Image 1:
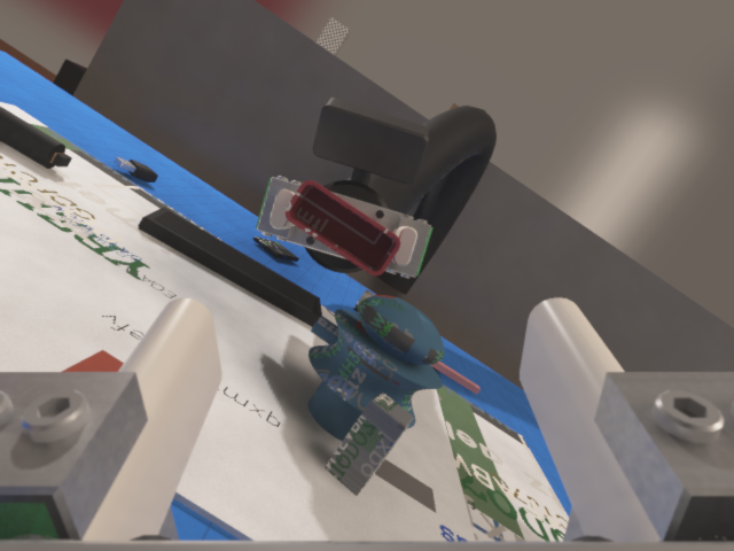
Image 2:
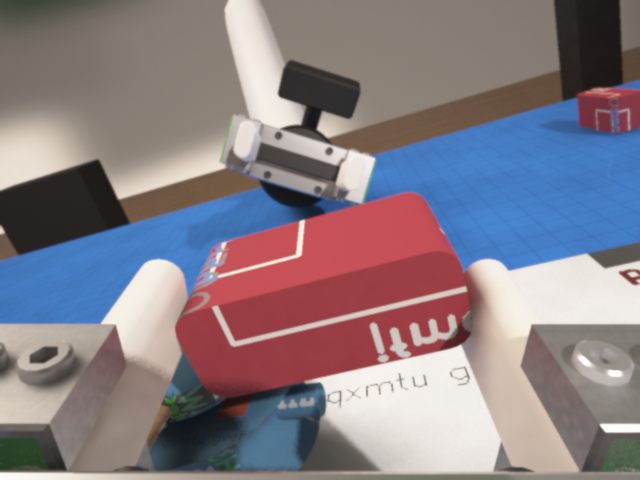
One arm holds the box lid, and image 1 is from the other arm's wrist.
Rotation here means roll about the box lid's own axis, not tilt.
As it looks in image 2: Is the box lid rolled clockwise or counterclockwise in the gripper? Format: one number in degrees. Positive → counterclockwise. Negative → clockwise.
16
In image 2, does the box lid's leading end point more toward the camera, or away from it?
Away
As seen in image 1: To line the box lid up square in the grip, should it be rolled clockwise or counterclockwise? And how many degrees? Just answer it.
Counterclockwise, 16°
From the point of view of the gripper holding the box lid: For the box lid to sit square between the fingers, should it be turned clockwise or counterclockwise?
Clockwise
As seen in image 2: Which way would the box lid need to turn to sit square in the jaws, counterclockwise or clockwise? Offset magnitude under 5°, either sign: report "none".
Clockwise
